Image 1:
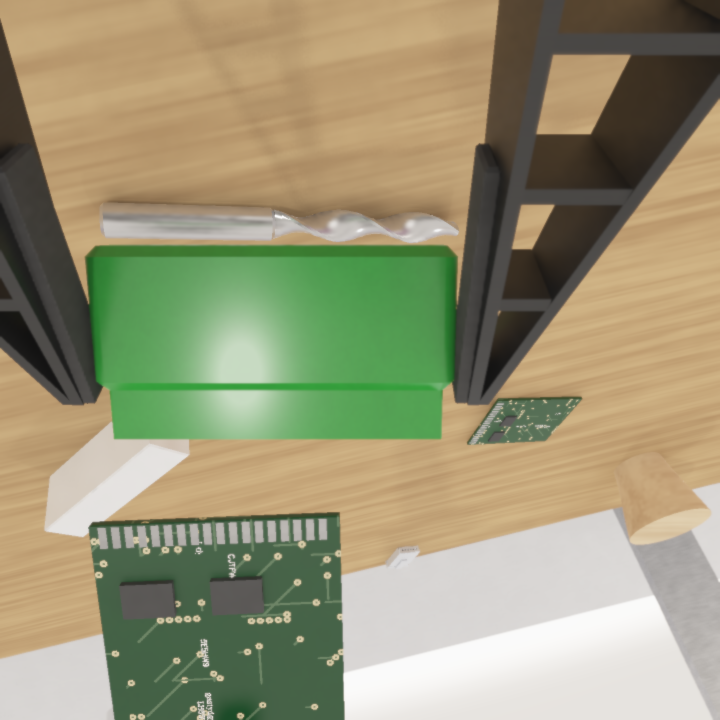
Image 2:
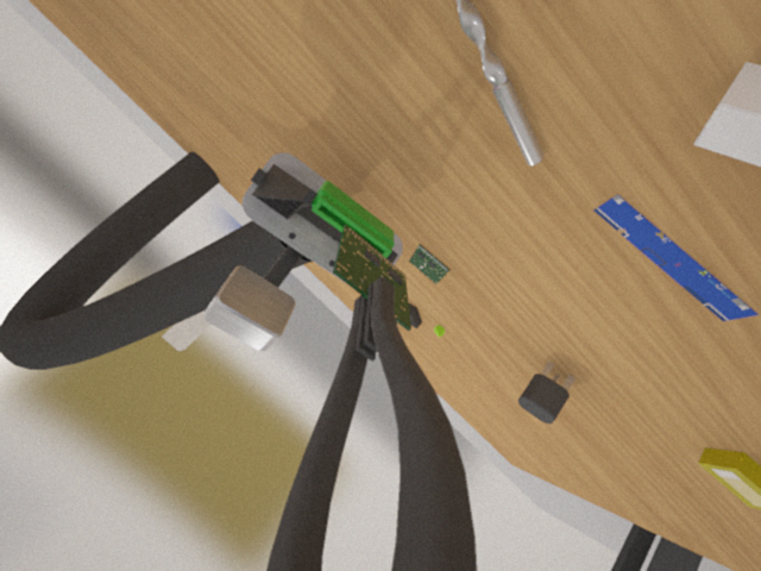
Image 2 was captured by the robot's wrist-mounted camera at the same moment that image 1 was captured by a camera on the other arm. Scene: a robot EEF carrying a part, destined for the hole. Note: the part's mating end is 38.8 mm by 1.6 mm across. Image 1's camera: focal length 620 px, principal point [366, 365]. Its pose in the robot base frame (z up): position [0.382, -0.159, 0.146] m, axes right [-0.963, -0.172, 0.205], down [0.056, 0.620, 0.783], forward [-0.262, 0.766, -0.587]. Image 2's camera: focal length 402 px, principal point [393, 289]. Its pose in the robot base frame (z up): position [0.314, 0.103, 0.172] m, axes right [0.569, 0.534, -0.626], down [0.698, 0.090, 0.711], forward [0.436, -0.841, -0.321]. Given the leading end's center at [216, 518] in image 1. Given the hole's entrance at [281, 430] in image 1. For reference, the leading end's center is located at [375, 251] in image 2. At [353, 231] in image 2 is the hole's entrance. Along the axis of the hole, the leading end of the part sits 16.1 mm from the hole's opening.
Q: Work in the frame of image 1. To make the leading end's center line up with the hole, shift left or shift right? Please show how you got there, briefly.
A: Leading end at [216, 518], hole at [281, 430]
Gap along the axis ≈ 16.1 mm
Pushed straight in, it lands at [210, 420]
Its miss has a component of 69.9 px left
Scale that way ≈ 6.92 px/mm
Offset = 69.9 / 6.92 = 10.1 mm
So: right

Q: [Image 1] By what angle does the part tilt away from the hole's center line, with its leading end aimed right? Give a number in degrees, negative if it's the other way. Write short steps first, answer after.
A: Leading end at [216, 518]
30 mm back along its center line: [229, 679]
If it were straight, that would be at [225, 684]
The difference has a component of 3.6 px right
At about 6.16 px/mm, that's 3.6 / 6.16 = 0.6 mm
Its back end leans asin(0.6 / 30) = 1° that way, so its leading end points left
So: -1

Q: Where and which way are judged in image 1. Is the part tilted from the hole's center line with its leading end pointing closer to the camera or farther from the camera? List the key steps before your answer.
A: Leading end at [216, 518]
30 mm back along its center line: [229, 679]
If it were straight, that would be at [225, 684]
The difference has a component of 4.2 px farther from the camera
At about 4.15 px/mm, that's 4.2 / 4.15 = 1.0 mm
Its back end leans asin(1.0 / 30) = 2° that way, so its leading end points closer to the camera
So: closer

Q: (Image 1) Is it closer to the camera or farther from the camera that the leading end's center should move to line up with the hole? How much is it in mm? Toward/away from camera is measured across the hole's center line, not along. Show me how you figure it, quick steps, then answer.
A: Image 1: leading end at [216, 518], hole at [281, 430]
Image 2: leading end at [375, 251], hole at [353, 231]
Let g be the gap along the axis, d the offset away from image 1's camera, and s the offset to the right in image 1
s ≈ -10.1 mm
In image 1 it looks 13.3 mm out along the axis: 0.95 g - 0.31 d - 0.02 s = 13.3
In image 2 it looks 12.3 mm across the axis (right is positive): 0.62 d - 0.78 s = 12.3
Solving: g = 16.1 mm, d = 7.1 mm
So: closer, 7.1 mm
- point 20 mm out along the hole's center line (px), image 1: [285, 557]
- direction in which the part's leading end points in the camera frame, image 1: [-0.01, -0.97, -0.25]
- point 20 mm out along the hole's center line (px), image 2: [349, 248]
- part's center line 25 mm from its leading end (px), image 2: [374, 275]
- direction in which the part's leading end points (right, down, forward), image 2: [-0.02, -0.49, 0.87]
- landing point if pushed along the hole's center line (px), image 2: [376, 237]

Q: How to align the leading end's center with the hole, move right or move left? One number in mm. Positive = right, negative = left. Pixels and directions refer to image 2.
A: -12.2

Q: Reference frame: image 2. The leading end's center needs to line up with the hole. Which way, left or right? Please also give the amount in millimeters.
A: left, 12.2 mm
